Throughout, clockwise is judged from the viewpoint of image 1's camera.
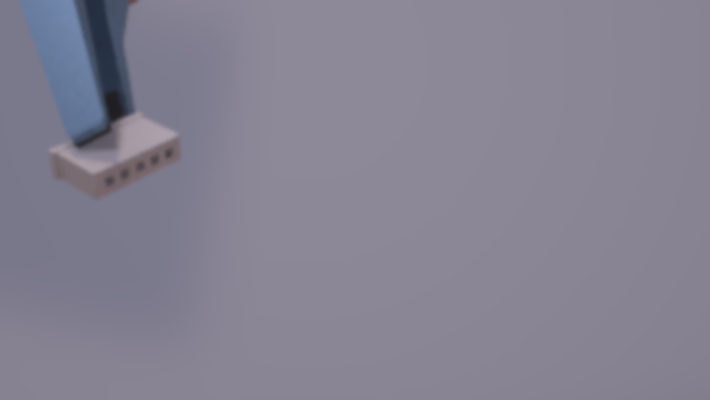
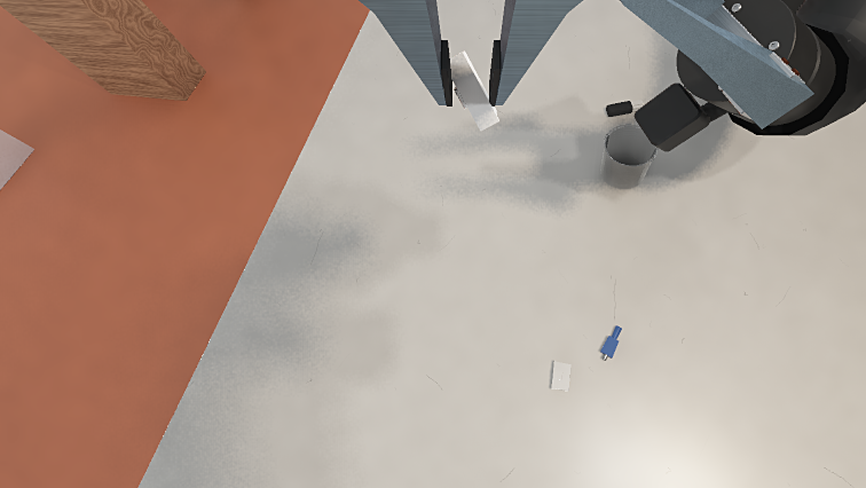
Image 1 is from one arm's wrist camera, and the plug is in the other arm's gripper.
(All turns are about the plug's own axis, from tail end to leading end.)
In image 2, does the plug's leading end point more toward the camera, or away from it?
away
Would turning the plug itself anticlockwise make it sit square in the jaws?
yes
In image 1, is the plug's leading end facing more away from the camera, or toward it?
toward
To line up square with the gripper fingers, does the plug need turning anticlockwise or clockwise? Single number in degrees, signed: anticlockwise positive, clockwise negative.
29
